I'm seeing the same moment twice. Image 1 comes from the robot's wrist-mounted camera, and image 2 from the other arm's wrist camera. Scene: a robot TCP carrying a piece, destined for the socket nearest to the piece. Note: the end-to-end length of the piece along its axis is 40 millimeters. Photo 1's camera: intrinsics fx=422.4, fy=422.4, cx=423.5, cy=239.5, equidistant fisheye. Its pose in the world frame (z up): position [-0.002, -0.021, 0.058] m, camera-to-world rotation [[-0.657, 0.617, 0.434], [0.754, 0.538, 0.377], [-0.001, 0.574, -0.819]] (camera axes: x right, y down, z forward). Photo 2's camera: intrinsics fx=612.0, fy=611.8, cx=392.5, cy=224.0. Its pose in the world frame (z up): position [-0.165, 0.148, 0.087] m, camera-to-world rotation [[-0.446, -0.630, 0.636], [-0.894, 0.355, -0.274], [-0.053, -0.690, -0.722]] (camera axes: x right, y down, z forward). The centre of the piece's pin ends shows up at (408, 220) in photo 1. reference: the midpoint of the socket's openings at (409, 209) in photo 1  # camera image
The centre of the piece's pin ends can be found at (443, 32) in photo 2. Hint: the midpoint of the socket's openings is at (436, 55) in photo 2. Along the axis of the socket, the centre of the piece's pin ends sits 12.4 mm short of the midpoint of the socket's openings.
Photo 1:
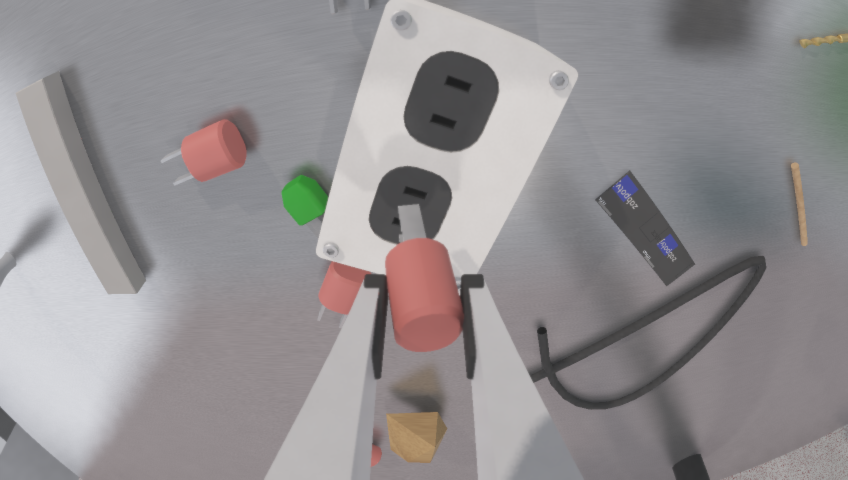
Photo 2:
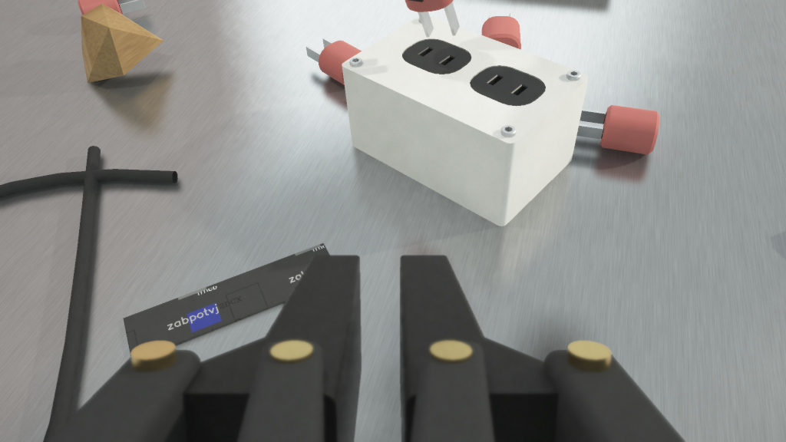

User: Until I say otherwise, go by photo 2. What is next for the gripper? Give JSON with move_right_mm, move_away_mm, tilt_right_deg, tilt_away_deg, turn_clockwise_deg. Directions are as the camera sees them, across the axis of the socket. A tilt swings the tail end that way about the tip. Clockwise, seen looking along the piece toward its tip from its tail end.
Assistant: {"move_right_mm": -3.0, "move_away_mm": 1.1, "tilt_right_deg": 16, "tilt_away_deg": 4, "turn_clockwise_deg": 19}
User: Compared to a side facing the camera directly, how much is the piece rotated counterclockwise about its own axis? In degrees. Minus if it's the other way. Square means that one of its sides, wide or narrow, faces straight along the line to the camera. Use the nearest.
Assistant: -29
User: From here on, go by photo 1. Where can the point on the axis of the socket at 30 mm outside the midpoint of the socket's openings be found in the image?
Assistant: (406, 264)
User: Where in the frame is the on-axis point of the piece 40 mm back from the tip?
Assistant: (430, 333)
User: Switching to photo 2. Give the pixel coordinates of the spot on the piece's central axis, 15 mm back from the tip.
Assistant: (433, 3)
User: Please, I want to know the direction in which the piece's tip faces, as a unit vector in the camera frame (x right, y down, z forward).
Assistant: [0.33, 0.61, 0.72]
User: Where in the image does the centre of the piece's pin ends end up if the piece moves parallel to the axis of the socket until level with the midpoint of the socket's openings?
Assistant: (443, 57)
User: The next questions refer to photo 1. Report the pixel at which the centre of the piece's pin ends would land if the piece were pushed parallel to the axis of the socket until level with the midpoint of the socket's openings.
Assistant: (409, 200)
